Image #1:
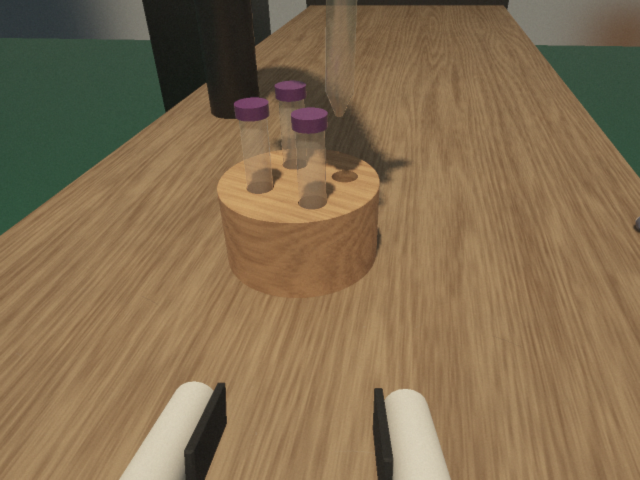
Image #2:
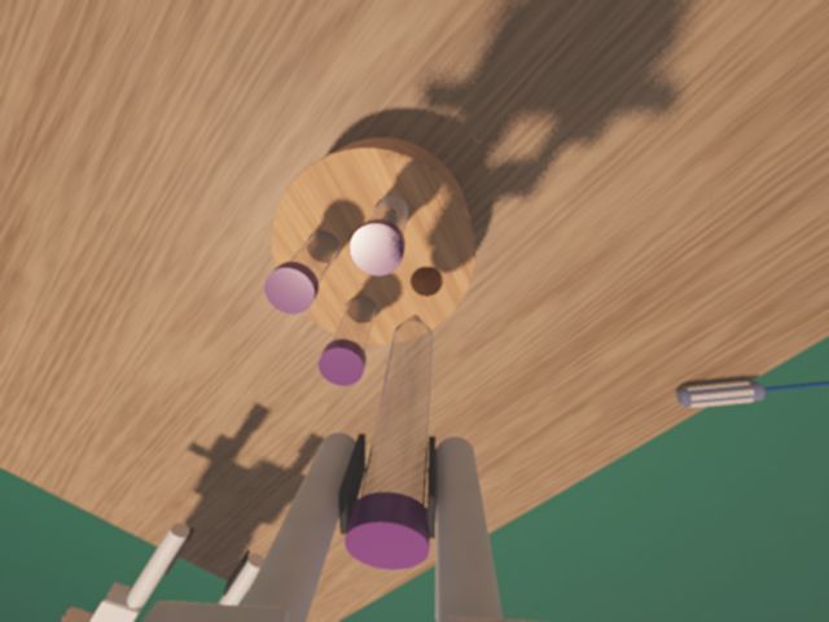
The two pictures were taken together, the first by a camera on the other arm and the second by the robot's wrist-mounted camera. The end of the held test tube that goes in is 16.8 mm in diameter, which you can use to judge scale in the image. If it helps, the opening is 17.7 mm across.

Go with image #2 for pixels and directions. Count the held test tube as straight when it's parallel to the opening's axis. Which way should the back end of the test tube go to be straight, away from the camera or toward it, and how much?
Toward the camera, 4 degrees.

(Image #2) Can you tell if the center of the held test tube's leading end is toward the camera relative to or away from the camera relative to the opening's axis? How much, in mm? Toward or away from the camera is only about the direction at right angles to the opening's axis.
Toward, 0.2 mm

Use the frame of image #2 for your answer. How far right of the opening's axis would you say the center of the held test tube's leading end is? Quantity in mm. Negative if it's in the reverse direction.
-4.1

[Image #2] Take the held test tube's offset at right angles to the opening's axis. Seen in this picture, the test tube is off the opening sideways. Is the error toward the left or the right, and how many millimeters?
Toward the left, 4.1 mm

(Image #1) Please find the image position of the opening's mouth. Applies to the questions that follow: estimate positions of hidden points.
(344, 176)

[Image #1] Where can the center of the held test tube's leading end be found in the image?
(339, 115)

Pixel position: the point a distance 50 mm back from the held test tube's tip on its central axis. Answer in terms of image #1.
(340, 29)

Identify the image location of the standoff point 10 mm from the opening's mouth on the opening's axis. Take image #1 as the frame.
(344, 162)

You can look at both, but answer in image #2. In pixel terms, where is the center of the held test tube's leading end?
(415, 318)

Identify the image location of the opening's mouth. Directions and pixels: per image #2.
(426, 281)

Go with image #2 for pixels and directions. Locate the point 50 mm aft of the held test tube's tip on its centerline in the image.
(405, 398)

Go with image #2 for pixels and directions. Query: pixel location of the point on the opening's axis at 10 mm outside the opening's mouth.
(426, 289)

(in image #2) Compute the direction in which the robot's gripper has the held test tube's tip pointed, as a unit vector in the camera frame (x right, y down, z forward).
[0.07, -0.52, 0.85]

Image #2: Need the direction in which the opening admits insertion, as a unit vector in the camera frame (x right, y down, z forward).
[0.05, -0.46, 0.89]

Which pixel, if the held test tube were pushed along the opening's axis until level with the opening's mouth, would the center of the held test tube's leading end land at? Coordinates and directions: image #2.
(419, 280)

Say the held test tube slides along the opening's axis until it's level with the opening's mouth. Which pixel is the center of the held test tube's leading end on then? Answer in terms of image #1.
(339, 177)
